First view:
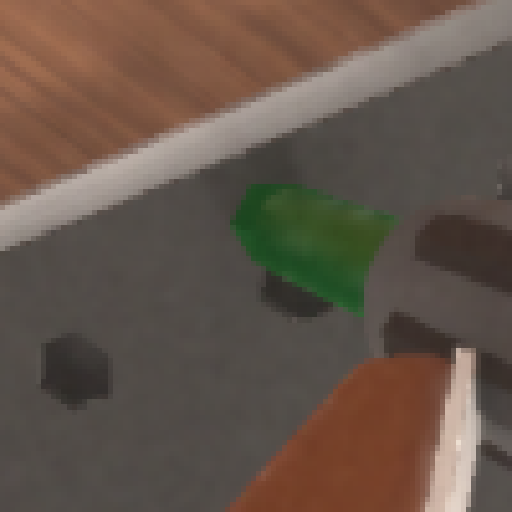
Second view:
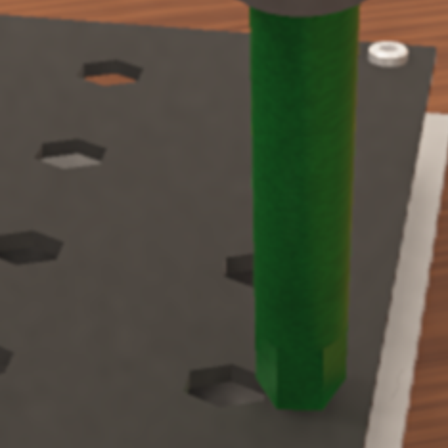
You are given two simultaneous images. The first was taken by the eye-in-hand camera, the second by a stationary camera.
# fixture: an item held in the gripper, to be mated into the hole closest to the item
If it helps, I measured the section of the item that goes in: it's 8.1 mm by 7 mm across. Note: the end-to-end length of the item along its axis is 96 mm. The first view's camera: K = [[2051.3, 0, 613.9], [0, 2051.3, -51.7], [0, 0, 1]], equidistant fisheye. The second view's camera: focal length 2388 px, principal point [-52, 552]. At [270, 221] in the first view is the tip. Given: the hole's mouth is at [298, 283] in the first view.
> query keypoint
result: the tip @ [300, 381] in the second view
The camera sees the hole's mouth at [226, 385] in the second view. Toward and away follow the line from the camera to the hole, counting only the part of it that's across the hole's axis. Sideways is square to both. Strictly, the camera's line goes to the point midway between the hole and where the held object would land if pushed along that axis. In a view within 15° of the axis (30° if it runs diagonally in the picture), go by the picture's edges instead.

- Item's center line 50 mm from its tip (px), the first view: [443, 294]
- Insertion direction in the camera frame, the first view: [0.02, -0.16, 0.99]
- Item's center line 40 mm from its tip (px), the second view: [303, 81]
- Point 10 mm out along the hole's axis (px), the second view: [232, 287]
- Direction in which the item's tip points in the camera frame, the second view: [0.12, 0.51, 0.85]
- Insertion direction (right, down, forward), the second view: [0.01, 0.84, 0.54]
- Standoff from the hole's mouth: 1.6 mm
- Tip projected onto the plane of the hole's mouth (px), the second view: [299, 396]
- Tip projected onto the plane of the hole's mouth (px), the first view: [273, 216]
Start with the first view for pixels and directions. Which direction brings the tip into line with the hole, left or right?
Right
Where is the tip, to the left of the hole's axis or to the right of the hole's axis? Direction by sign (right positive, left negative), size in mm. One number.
-5.1
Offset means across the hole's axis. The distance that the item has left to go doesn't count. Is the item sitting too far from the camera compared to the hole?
No
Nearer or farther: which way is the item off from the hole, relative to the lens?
Nearer
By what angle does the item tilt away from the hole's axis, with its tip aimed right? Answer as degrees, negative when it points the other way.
-16
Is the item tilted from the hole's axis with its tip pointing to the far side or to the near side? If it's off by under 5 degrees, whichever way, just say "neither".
Far side
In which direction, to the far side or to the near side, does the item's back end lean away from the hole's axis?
Near side
